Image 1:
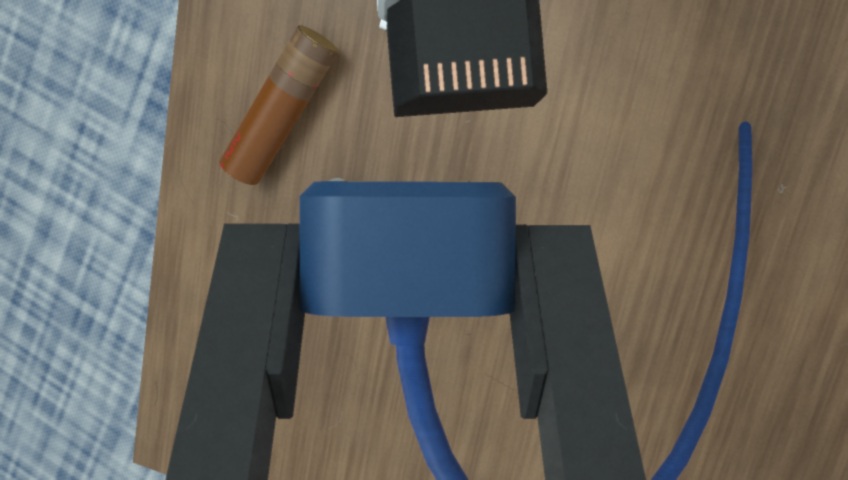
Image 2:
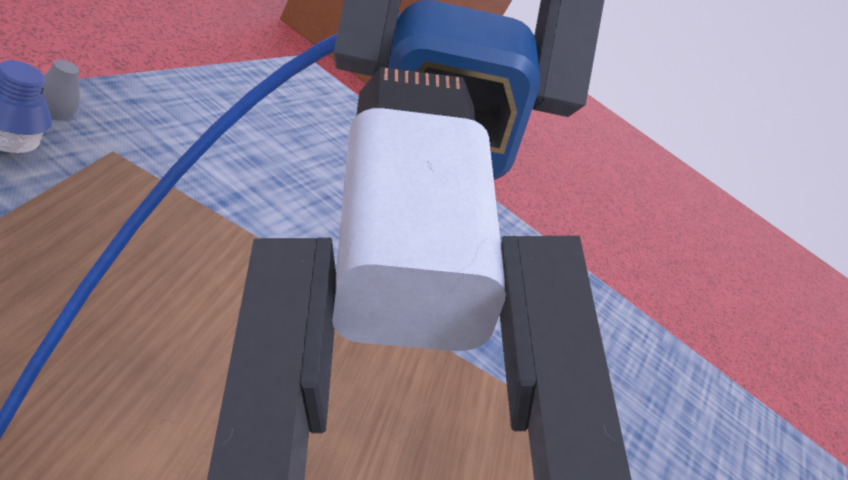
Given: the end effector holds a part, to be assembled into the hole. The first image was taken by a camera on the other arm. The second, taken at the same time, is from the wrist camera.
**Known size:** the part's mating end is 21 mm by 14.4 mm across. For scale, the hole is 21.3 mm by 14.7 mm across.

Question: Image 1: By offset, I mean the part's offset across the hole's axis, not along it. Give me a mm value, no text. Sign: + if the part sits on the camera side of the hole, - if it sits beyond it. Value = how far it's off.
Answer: 5

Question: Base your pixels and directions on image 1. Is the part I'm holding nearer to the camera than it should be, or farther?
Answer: It's nearer than it should be.
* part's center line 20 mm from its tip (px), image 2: x=416, y=177
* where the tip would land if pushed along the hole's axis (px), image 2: x=419, y=75
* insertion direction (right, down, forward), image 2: [0.06, -0.64, 0.76]
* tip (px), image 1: x=470, y=102
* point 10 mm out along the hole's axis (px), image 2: x=455, y=134
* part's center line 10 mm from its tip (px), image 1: x=464, y=31
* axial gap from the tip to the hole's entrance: 11 mm
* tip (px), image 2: x=415, y=104

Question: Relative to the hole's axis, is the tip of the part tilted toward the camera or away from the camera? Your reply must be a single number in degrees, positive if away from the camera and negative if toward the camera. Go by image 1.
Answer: -5

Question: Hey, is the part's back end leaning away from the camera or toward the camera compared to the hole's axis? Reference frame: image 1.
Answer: away
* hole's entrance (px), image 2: x=457, y=107

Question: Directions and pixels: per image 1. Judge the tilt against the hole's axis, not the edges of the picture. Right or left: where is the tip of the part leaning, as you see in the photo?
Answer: right

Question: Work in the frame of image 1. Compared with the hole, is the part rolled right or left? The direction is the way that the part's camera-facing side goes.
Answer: right
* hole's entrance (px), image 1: x=408, y=182
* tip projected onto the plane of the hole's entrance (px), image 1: x=469, y=182

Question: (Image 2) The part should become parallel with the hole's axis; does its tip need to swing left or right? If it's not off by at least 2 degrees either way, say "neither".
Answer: right

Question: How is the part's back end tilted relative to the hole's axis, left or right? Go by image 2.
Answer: right
